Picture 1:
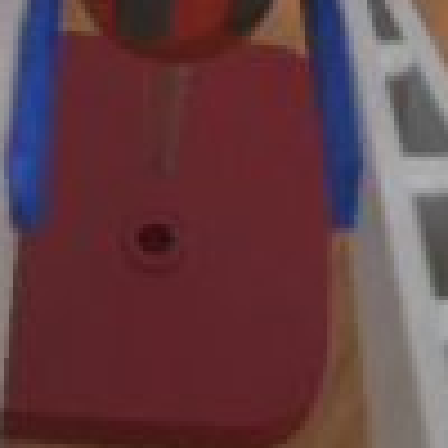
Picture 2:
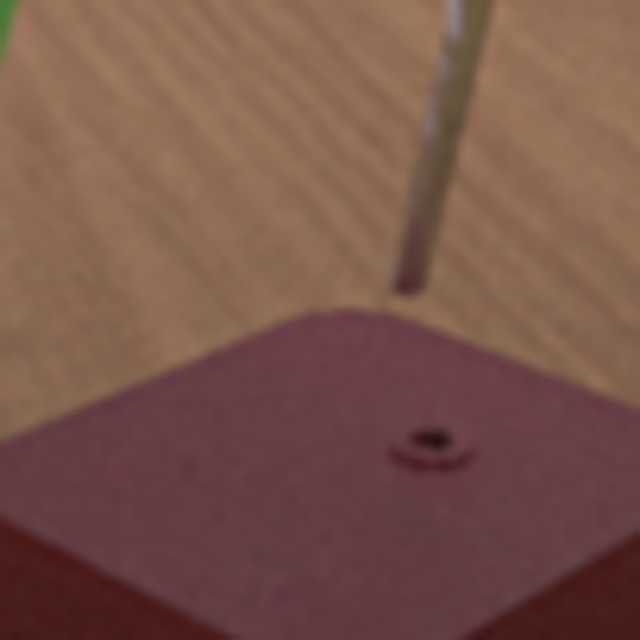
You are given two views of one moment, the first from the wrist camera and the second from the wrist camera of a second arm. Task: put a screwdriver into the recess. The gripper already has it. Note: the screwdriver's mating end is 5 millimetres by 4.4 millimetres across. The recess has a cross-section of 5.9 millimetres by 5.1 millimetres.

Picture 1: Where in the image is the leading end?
[156, 159]
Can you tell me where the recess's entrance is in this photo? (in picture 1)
[154, 238]
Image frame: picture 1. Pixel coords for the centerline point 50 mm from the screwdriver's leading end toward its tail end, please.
[170, 33]
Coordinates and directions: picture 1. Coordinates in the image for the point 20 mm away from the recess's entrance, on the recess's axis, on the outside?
[153, 181]
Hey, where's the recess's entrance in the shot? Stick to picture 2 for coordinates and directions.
[431, 439]
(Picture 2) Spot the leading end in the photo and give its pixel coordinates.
[404, 289]
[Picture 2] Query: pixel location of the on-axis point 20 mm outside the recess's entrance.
[438, 278]
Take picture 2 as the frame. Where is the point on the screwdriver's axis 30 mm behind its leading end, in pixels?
[459, 56]
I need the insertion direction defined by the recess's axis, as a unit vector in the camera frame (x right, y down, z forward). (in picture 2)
[-0.04, 0.98, 0.17]
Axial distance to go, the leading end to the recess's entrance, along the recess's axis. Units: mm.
17.0 mm
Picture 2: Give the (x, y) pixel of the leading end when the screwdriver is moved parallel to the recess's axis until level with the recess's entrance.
[399, 425]
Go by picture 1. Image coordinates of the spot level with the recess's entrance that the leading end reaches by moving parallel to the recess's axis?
[157, 208]
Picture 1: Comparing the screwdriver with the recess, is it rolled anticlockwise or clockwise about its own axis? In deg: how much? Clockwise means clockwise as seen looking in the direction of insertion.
Can't tell exactly from this view: somewhere between 25° clockwise and 10° anticlockwise. I'd look again from closer, or from another side.
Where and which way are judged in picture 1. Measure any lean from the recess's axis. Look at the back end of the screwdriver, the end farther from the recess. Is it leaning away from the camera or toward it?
Toward it
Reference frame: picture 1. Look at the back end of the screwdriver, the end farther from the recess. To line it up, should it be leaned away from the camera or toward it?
Away
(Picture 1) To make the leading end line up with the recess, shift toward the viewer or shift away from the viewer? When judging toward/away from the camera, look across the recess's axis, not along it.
Toward
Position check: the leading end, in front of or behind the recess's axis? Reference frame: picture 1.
Behind
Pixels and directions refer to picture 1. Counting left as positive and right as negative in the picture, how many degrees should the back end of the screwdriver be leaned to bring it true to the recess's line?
2°
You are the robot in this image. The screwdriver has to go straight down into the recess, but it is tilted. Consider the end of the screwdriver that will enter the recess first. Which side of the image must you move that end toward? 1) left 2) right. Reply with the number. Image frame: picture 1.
2
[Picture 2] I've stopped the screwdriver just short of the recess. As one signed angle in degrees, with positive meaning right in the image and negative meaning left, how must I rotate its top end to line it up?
-10°
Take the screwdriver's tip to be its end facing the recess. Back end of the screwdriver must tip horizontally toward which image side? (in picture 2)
Left
